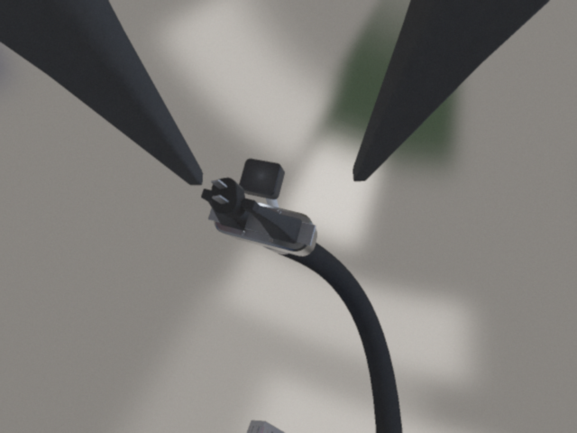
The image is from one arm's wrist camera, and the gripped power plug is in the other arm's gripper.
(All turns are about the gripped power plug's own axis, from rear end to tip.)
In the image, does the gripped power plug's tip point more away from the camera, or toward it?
Toward

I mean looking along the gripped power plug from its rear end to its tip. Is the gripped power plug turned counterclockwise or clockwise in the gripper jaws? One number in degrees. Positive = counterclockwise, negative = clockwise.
-23
